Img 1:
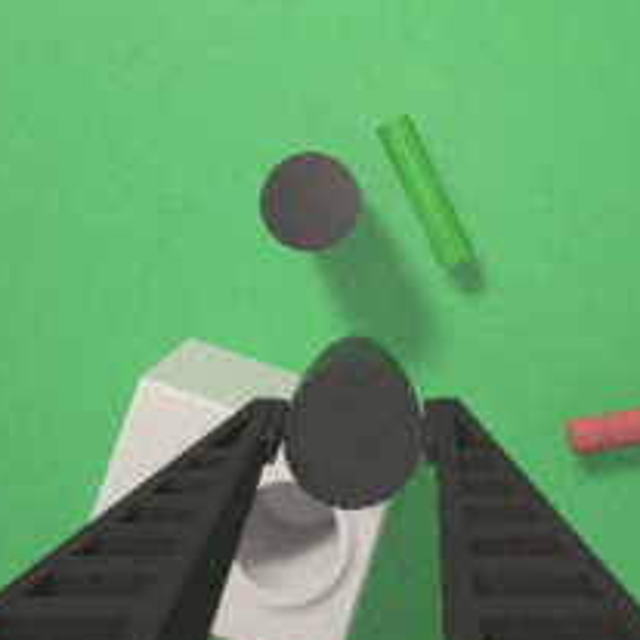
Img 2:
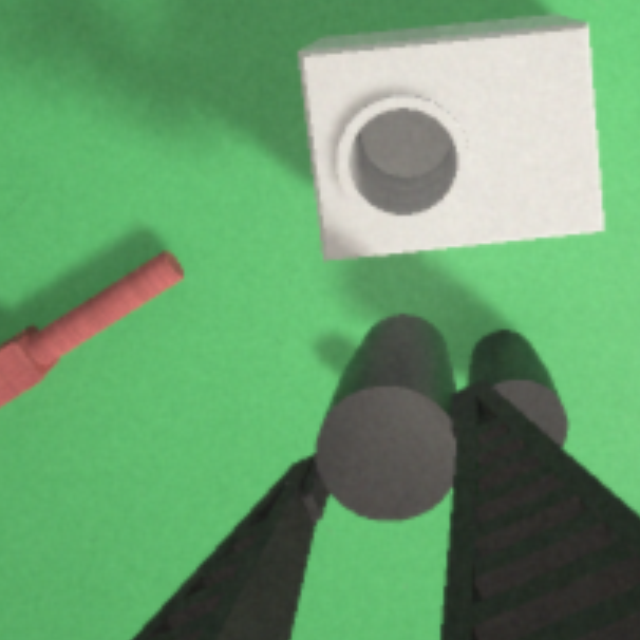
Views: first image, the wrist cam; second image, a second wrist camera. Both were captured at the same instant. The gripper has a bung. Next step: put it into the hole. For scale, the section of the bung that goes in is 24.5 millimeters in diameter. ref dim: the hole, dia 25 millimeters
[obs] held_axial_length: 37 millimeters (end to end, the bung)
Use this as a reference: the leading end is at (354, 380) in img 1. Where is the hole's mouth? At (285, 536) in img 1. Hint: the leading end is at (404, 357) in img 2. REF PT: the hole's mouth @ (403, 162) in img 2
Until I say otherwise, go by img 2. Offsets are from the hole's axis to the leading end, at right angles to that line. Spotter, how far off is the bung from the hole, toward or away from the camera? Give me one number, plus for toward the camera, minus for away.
-41.2 mm

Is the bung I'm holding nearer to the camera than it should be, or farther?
It's farther than it should be.

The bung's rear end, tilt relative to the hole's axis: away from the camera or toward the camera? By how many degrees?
1° away

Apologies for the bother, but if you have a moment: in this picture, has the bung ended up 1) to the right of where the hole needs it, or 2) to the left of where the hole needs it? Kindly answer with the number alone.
1

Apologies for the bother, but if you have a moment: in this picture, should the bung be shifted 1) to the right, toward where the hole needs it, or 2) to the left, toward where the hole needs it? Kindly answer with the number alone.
2

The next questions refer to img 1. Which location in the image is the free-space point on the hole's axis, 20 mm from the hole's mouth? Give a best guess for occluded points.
(271, 579)

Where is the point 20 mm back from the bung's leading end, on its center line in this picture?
(354, 406)

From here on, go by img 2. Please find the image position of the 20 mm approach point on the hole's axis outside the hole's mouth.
(401, 183)

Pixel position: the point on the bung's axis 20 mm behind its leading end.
(396, 404)

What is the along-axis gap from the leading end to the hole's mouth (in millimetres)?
11.6

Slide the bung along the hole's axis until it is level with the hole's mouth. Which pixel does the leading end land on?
(405, 334)

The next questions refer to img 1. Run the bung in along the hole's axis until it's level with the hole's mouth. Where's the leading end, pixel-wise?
(357, 368)

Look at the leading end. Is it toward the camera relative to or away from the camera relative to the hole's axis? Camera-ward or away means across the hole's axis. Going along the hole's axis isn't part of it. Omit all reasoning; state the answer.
toward

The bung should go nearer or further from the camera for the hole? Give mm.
Further, 41.0 mm.
